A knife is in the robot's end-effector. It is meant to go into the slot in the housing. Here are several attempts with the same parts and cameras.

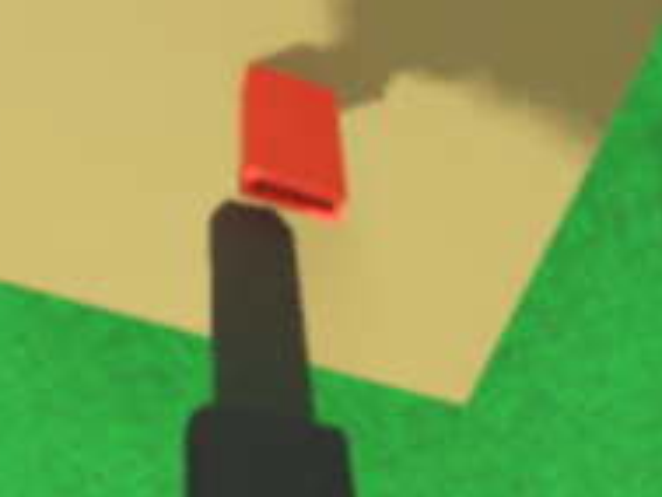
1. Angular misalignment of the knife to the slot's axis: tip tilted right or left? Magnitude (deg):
left, 2 degrees
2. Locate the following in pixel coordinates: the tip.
[250, 205]
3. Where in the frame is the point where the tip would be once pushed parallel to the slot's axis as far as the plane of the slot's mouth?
[250, 202]
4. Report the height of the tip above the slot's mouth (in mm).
1.1 mm

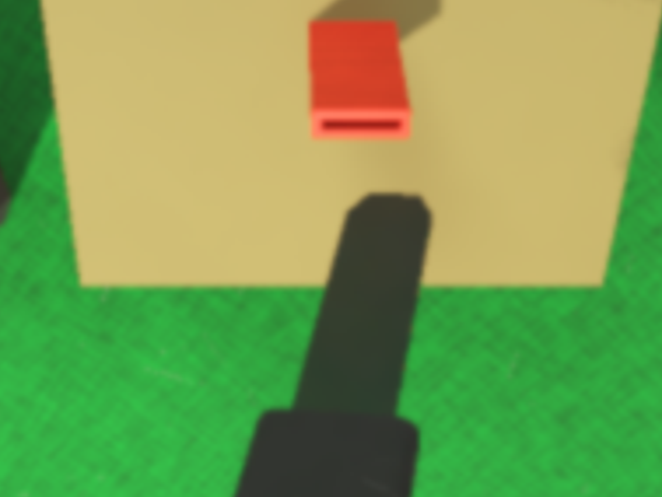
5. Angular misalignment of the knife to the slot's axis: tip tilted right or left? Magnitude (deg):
right, 10 degrees
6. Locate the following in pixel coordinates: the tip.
[394, 195]
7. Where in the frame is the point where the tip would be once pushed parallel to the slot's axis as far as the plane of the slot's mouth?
[384, 126]
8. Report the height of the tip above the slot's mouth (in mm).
29.6 mm

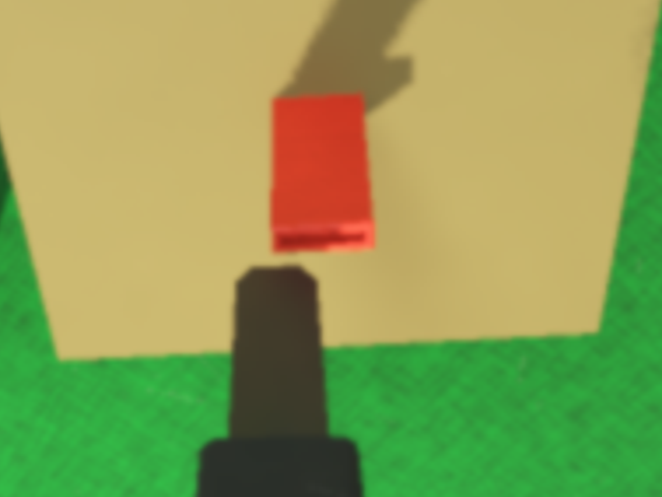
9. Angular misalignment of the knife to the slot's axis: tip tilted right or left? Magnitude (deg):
left, 1 degree
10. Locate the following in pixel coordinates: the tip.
[276, 267]
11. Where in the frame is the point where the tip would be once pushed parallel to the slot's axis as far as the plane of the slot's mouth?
[276, 261]
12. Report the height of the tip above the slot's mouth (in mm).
2.0 mm

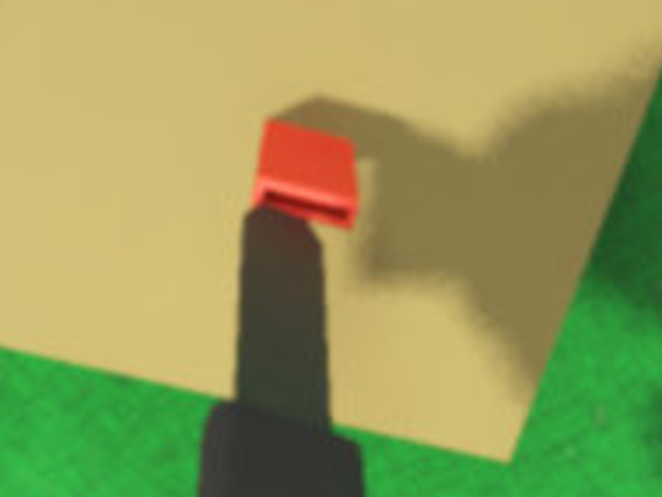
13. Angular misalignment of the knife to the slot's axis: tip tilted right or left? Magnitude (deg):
left, 1 degree
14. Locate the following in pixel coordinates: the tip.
[282, 212]
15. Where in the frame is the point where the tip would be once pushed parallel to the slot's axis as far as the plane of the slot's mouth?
[283, 209]
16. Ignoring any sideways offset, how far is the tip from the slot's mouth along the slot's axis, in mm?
Hard to tell from nearly end-on: roughly 0 to 17 mm. A look from the side would help.

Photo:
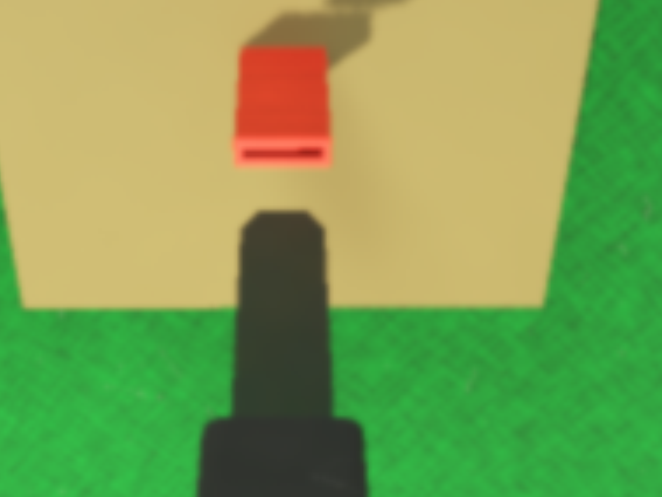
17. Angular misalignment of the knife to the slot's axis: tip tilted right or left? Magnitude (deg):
0 degrees
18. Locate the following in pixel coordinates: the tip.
[282, 212]
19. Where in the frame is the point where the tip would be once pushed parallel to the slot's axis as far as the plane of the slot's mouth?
[282, 153]
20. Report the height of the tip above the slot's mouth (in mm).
24.5 mm

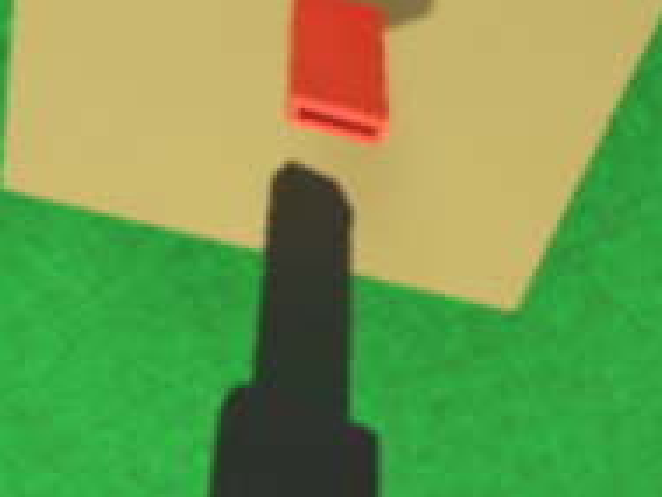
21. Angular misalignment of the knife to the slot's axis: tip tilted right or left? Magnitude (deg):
right, 1 degree
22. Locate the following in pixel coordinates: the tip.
[313, 171]
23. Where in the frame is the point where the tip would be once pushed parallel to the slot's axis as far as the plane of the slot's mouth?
[314, 104]
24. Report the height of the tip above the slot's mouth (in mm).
24.3 mm

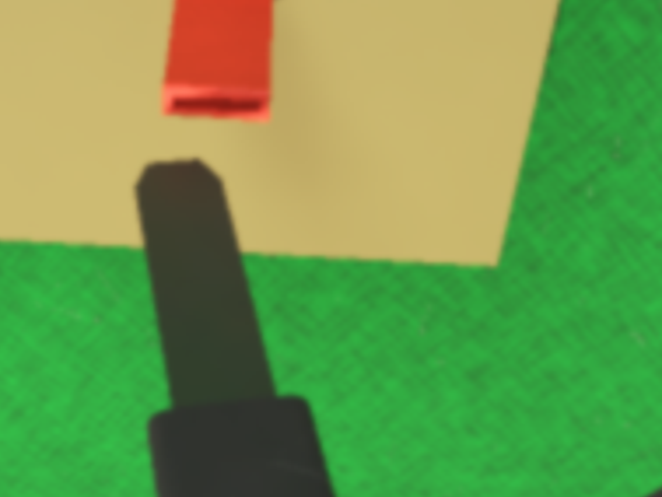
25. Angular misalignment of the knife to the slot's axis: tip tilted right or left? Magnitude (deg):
left, 10 degrees
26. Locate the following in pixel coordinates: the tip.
[173, 162]
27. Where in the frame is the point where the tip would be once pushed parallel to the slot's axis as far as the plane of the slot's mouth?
[177, 125]
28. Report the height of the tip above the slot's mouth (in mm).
12.5 mm

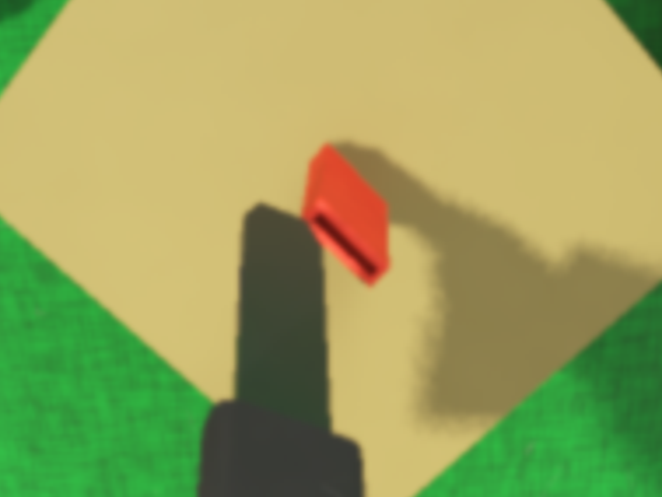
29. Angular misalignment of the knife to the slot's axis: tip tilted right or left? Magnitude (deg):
left, 4 degrees
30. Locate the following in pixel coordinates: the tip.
[282, 212]
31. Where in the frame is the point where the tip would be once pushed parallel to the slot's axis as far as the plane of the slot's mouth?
[285, 197]
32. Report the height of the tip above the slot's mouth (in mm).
10.1 mm
